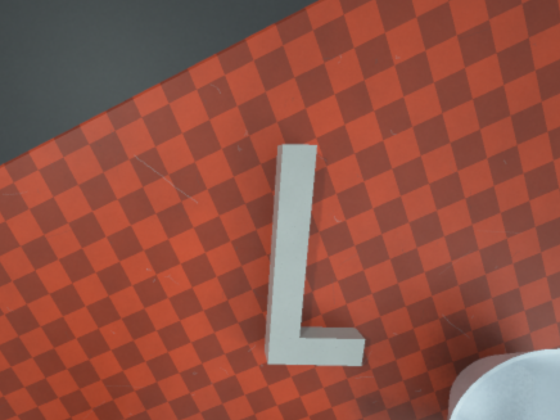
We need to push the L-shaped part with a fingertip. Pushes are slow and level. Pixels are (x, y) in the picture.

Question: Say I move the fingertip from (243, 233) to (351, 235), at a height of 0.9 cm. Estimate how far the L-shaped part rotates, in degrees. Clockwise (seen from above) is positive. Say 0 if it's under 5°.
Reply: 40
